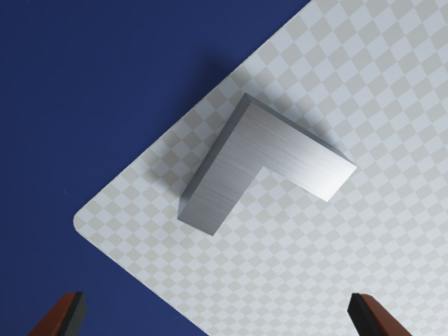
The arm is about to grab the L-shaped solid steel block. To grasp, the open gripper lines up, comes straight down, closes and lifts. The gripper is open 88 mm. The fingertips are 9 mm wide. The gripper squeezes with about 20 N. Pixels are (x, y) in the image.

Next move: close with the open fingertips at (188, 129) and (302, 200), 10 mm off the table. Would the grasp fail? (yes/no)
no
